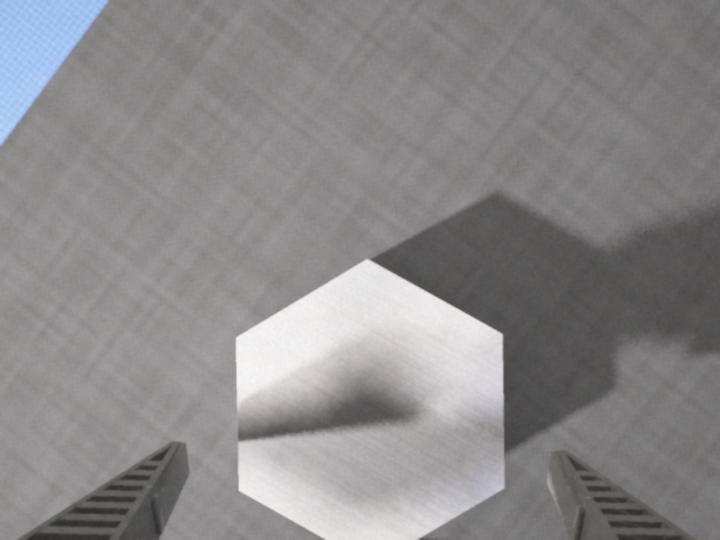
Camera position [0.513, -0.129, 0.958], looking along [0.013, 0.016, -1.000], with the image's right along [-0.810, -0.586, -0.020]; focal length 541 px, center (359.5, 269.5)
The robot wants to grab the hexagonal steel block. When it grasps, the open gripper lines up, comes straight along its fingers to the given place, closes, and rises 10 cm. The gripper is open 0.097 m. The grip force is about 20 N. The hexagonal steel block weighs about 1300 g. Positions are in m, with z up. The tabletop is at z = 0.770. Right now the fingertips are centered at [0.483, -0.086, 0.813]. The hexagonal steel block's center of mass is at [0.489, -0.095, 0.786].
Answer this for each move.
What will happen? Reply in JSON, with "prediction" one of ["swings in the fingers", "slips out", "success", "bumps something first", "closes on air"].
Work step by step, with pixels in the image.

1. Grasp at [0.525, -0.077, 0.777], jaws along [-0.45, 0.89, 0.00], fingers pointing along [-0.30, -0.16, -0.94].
Open fingertips: [230, 513] and [274, 230]
Their height above the table: 0.007 m
Way in: clear.
The fingers overlap it by 0.018 m from their tips.
They meet a corner or a slope.
That's too steep for friction to hold.
Answer: {"prediction": "slips out"}
